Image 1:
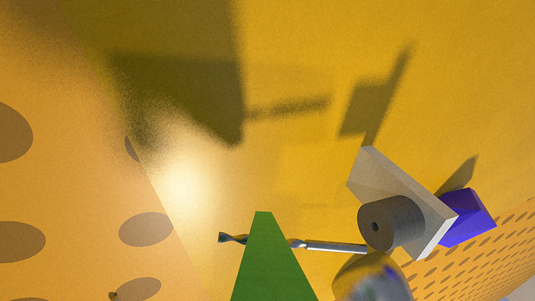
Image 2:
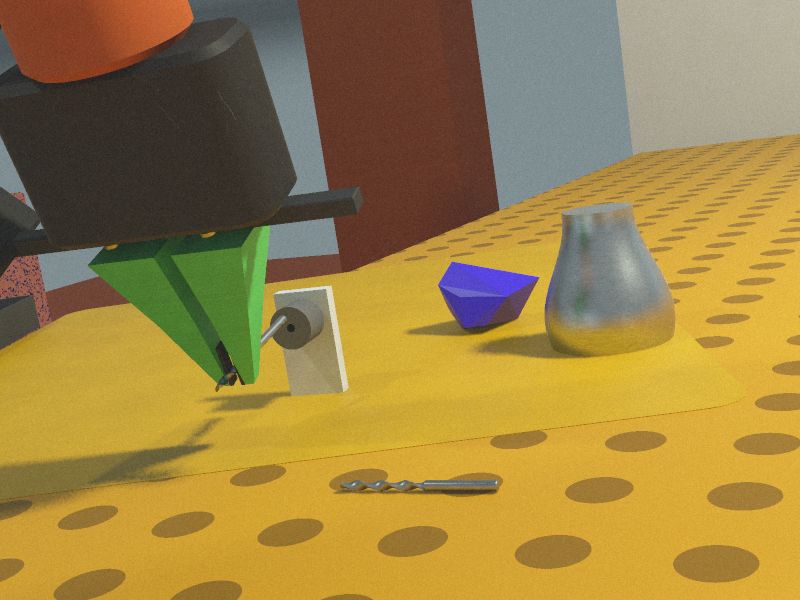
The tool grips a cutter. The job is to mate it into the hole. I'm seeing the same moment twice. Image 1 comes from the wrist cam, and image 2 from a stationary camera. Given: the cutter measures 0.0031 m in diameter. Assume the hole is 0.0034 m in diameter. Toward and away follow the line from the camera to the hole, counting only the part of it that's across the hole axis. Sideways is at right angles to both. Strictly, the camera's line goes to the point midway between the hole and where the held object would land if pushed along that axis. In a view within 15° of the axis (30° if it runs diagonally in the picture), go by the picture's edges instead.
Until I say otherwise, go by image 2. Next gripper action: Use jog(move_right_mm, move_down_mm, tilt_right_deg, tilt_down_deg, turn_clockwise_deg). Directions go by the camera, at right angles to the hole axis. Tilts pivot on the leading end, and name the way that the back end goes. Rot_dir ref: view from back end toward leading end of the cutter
jog(-0.6, 6.0, 7, -17, 0)
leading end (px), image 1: [365, 249]
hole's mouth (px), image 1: [373, 226]
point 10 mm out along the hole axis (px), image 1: [351, 233]
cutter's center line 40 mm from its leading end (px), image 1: [249, 239]
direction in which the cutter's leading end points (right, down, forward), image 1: [0.95, 0.17, 0.27]
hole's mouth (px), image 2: [290, 328]
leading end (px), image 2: [283, 318]
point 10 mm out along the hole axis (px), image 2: [280, 334]
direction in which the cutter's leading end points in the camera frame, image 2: [0.37, -0.48, 0.80]
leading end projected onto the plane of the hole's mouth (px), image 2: [291, 313]
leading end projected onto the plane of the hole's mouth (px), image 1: [383, 242]
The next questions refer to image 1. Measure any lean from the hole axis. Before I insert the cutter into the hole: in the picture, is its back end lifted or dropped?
Lifted
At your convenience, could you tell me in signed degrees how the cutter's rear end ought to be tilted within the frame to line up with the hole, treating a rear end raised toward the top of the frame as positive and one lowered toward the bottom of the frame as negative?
-18°
